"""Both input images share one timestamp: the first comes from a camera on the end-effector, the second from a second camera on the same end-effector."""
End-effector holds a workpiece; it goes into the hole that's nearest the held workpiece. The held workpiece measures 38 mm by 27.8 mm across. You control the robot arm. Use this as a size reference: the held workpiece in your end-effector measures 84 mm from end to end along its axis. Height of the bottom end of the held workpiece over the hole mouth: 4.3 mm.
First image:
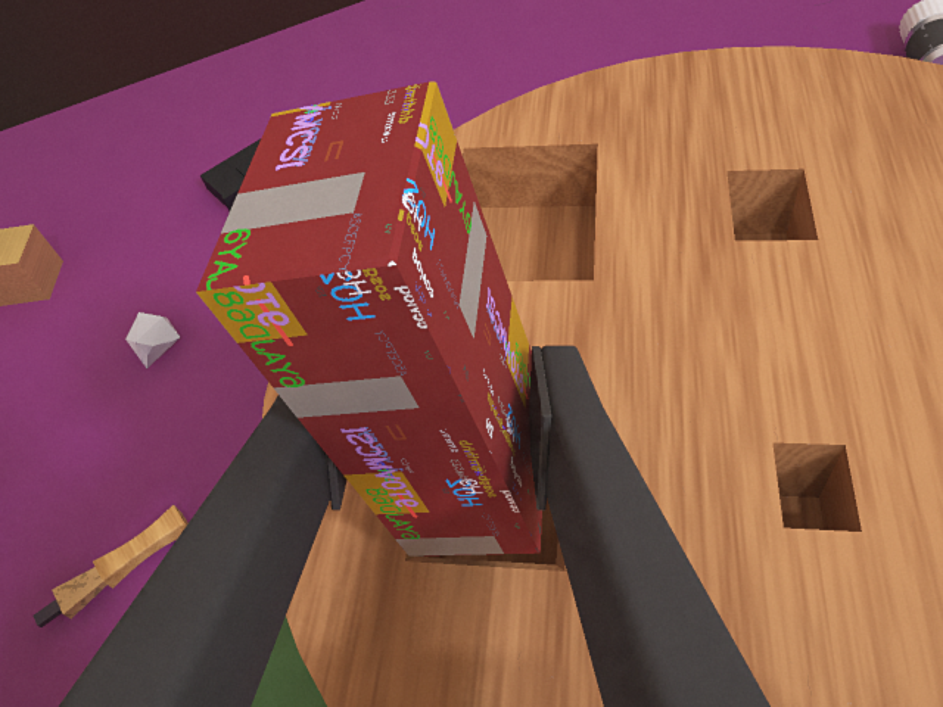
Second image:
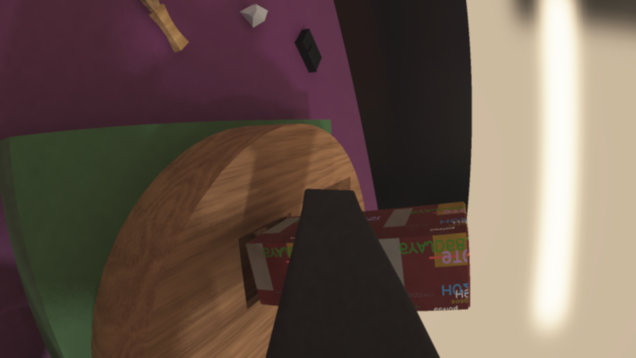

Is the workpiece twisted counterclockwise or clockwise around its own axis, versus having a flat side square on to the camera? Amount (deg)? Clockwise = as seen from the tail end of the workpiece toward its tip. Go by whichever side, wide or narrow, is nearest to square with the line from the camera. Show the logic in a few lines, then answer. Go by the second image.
Across its tip, its midline runs from (268, 230) to (280, 283)
Square to the camera, that would run from (274, 229) to (274, 286)
So it's rolled about 23° counterclockwise
Answer: 23° counterclockwise
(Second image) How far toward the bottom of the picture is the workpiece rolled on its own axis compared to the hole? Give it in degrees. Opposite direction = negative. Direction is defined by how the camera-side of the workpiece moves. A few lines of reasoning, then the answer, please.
Across its tip, its midline runs from (268, 230) to (280, 283)
Matched to the hole, that would run from (269, 230) to (280, 283)
So it's rolled about 1° toward the bottom of the picture
Answer: 1
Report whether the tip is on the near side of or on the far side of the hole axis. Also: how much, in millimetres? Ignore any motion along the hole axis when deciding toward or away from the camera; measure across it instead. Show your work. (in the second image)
The second image: tip at (274, 257), hole at (270, 257)
The first image: tip at (482, 474), hole at (493, 472)
Let g be the gap along the axis, d the offset away from the second image's camera, and s the offset downward in the second image
s ≈ -0.3 mm
In the second image it looks 1.9 mm out along the axis: 0.85 g + 0.52 d = 1.9
In the first image it looks -2.6 mm across the axis (right is positive): 0.7 d + 0.72 s = -2.6
Solving: g = 4.3 mm, d = -3.4 mm
Answer: 3.4 mm to the near side
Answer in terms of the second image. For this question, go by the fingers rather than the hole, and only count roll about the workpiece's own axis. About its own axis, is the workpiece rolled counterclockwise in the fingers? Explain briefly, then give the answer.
Across its tip, its midline runs from (268, 230) to (280, 283)
Square in the fingers, that would run from (267, 231) to (282, 281)
So it's rolled about 6° clockwise
Answer: No
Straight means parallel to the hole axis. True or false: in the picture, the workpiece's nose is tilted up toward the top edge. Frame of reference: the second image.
False
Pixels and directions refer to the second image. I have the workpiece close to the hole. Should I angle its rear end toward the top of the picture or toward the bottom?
Bottom
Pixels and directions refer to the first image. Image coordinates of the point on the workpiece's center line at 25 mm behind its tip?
(448, 410)
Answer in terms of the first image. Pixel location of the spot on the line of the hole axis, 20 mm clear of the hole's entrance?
(483, 425)
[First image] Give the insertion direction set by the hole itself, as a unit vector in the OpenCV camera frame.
[0.13, 0.59, 0.79]
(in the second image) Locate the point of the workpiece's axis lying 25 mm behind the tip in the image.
(324, 257)
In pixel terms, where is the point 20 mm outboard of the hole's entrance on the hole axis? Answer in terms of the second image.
(308, 264)
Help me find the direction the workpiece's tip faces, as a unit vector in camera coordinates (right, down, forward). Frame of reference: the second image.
[-0.90, 0.11, 0.42]
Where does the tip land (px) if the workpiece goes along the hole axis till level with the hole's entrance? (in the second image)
(266, 256)
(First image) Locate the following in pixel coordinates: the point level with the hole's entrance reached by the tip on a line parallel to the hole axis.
(484, 483)
